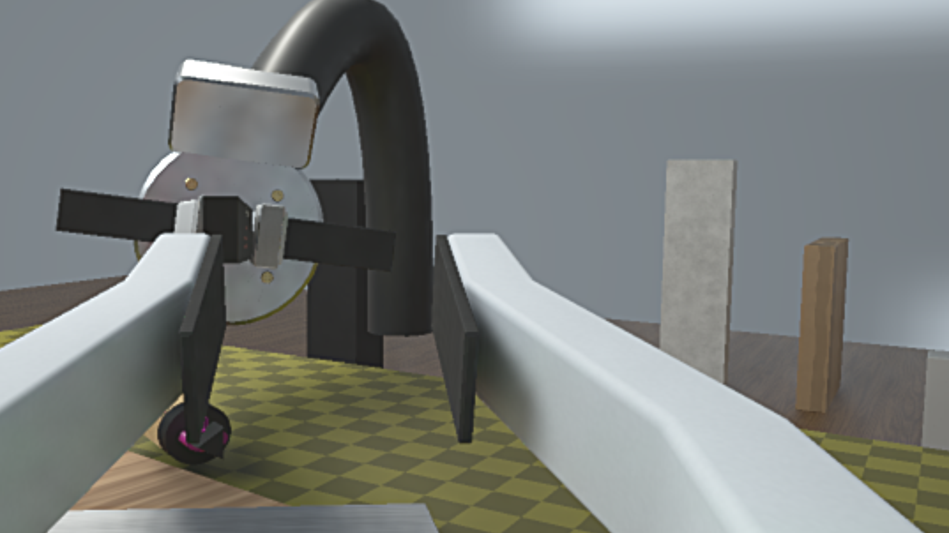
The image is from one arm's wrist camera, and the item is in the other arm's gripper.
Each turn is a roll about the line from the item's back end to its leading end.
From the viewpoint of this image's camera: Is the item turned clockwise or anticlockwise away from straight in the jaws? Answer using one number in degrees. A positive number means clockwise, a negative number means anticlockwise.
-7.0
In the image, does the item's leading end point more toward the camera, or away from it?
toward
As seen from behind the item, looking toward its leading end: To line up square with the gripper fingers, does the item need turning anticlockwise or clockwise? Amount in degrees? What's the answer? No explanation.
anticlockwise, 7.0°
